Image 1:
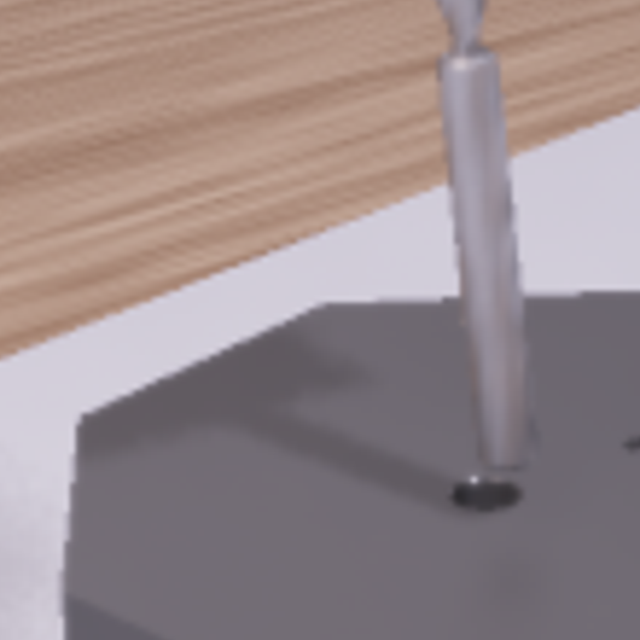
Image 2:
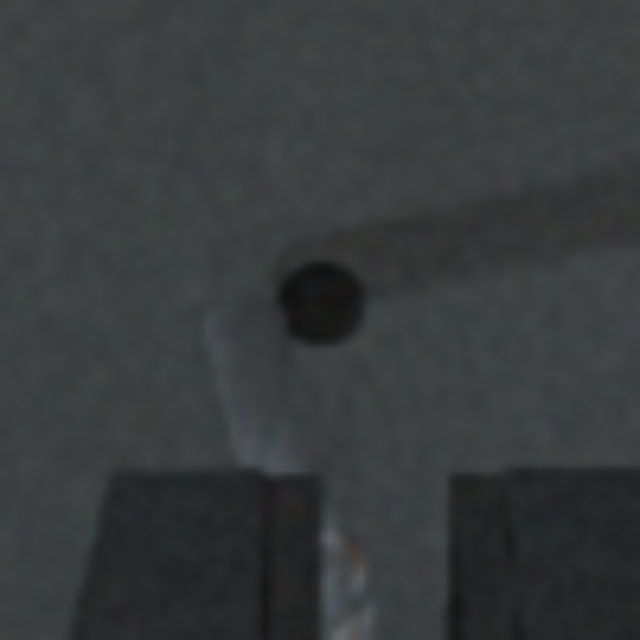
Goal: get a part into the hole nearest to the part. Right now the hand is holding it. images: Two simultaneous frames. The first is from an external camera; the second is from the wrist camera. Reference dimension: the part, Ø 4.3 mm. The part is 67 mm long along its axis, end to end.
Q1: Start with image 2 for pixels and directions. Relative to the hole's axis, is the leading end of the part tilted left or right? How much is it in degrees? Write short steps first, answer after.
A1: Leading end at (244, 323)
30 mm back along its center line: (319, 579)
If it were straight, that would be at (233, 583)
The difference has a component of 85.3 px right
At about 22.28 px/mm, that's 85.3 / 22.28 = 3.8 mm
Its tail end leans asin(3.8 / 30) = 7° that way, so its leading end points left
Answer: Left, 7°
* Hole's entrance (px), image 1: (486, 493)
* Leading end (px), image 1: (509, 461)
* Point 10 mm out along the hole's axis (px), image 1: (483, 368)
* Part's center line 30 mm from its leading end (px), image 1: (466, 53)
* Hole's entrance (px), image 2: (321, 306)
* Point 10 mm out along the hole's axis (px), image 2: (322, 379)
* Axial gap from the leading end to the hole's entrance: 4.5 mm
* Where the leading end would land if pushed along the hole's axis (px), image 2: (245, 291)
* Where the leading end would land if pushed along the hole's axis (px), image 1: (510, 518)
